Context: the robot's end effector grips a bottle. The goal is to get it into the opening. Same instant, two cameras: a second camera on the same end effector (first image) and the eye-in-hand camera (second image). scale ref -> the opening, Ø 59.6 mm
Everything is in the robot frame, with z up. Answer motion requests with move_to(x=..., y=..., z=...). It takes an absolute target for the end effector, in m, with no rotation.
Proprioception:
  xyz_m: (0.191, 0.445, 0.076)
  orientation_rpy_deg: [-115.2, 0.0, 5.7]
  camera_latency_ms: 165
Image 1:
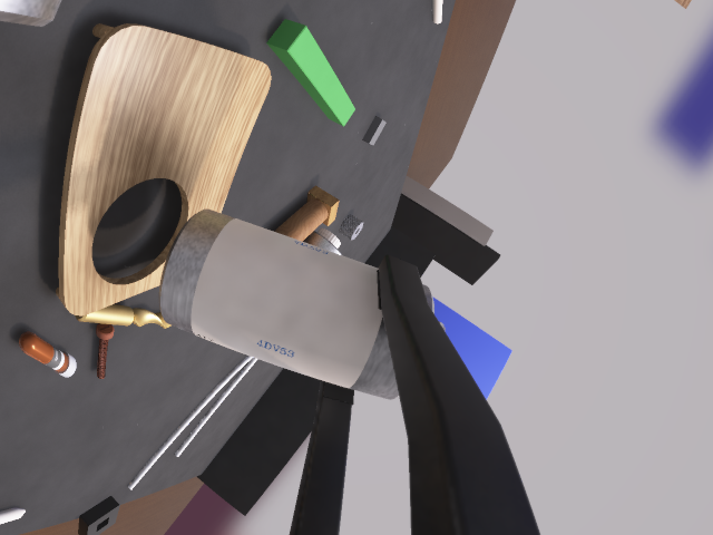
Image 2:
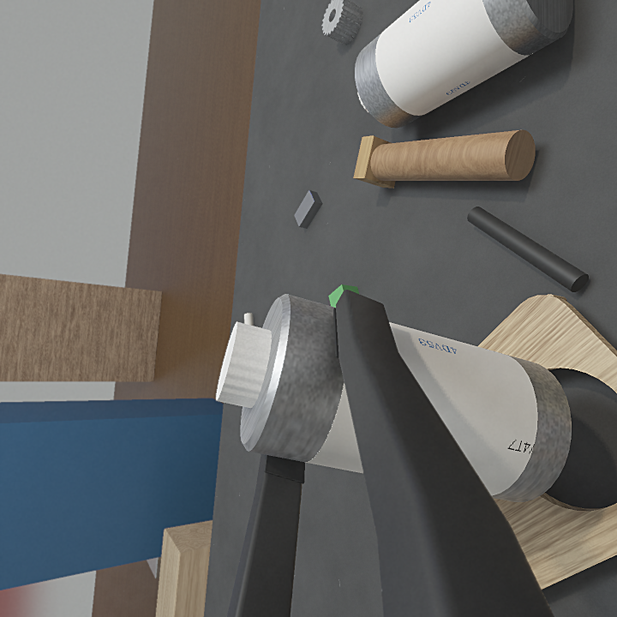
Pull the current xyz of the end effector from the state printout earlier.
(0.191, 0.445, 0.076)

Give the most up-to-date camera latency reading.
165 ms

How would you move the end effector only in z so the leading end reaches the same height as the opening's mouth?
move_to(x=0.191, y=0.445, z=0.047)

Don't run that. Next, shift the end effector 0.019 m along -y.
move_to(x=0.191, y=0.426, z=0.076)
